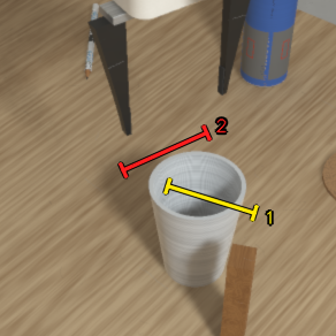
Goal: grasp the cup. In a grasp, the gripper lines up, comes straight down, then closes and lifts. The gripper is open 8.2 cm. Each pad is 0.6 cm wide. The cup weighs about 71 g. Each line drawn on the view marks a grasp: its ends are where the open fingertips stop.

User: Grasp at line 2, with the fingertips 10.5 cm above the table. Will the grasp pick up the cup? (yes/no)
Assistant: no
